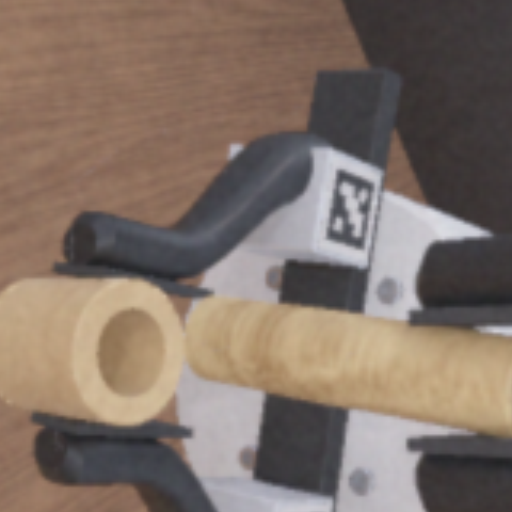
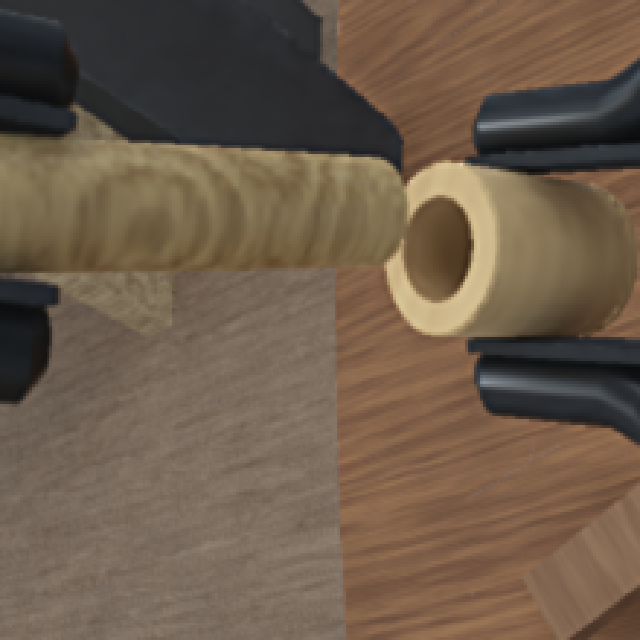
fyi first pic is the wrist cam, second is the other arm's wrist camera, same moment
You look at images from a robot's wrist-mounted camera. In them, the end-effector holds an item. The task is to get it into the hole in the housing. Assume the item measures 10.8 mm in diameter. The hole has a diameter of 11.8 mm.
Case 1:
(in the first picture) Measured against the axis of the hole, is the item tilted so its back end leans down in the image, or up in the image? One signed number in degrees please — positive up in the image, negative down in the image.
-4
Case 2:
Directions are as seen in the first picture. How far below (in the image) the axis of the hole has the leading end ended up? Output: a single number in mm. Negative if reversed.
-2.7
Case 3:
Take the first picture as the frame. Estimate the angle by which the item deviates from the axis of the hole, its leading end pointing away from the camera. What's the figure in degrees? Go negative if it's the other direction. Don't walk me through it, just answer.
-3
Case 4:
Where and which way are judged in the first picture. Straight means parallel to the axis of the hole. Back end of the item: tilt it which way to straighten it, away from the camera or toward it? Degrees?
Toward the camera, 3°
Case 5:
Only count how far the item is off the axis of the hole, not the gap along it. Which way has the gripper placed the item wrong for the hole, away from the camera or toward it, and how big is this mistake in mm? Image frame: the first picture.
Away from the camera, 3.7 mm.
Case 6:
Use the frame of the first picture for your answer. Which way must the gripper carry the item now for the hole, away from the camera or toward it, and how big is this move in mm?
Toward the camera, 3.7 mm.
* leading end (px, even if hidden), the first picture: [211, 337]
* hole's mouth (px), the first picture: [132, 352]
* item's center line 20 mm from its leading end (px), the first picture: [333, 357]
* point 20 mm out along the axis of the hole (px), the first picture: [236, 361]
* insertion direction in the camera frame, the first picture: [-0.85, -0.04, 0.53]
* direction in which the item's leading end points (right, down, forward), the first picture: [-0.87, -0.12, 0.49]
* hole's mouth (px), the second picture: [437, 248]
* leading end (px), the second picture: [375, 212]
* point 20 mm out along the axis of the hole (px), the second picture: [281, 235]
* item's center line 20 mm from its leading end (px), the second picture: [202, 208]
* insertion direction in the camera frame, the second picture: [0.67, 0.09, 0.74]
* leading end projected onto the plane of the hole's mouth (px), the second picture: [459, 221]
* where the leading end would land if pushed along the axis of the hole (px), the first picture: [154, 334]
